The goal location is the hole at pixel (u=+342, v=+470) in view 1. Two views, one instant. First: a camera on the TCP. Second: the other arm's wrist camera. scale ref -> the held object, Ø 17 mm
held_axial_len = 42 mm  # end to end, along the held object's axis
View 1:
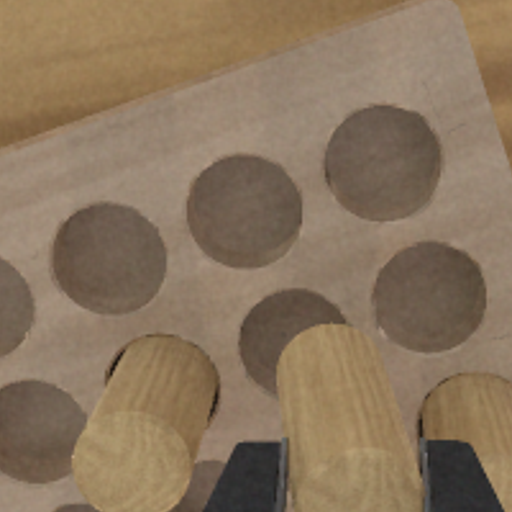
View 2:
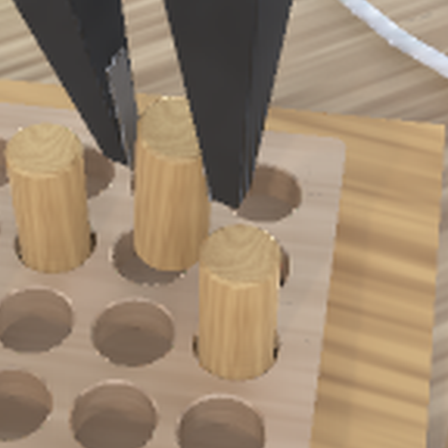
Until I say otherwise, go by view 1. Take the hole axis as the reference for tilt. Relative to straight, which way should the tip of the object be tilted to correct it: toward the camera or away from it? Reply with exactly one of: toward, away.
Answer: away
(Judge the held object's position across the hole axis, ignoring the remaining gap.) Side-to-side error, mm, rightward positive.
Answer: -2.6 mm
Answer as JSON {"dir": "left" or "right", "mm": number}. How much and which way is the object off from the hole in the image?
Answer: {"dir": "left", "mm": 2.6}
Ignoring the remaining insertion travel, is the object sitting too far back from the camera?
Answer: No.
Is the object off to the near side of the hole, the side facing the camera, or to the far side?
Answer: near
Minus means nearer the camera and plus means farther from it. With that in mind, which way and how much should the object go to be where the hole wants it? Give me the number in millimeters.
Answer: +20.6 mm
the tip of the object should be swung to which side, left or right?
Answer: right
